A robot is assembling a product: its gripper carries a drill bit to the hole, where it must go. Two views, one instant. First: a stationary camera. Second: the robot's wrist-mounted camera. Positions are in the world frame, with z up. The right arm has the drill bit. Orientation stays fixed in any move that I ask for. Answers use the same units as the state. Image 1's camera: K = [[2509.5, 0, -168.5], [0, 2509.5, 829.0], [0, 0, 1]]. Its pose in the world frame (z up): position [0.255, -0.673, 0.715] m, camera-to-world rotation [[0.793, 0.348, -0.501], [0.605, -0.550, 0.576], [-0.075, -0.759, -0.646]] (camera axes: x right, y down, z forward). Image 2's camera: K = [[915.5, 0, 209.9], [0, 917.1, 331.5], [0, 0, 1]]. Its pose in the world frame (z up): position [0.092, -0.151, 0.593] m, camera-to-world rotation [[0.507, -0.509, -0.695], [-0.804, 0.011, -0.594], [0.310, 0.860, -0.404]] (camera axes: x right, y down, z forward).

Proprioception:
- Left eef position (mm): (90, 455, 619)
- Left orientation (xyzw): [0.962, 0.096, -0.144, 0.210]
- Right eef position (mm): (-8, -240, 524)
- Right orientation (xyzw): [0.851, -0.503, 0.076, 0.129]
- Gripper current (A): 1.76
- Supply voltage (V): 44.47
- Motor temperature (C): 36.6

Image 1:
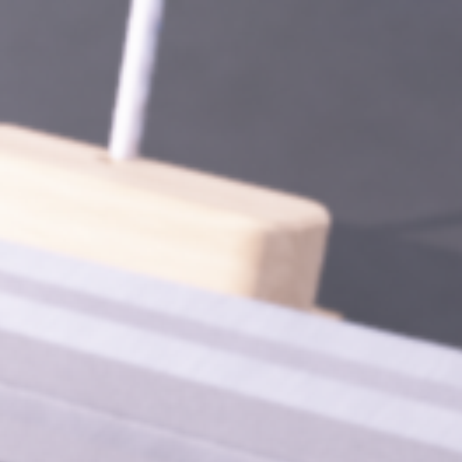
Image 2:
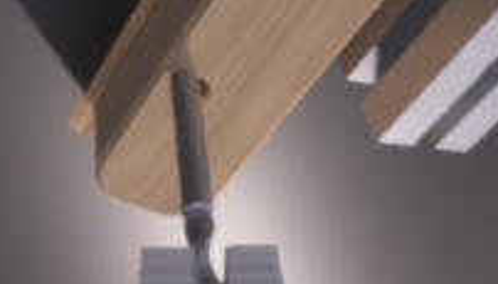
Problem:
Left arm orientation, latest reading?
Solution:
[0.962, 0.096, -0.144, 0.210]
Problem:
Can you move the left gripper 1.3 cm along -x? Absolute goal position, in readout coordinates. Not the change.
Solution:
(77, 455, 619)
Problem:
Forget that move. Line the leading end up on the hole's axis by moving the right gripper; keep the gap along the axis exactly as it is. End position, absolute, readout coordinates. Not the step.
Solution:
(-10, -243, 525)
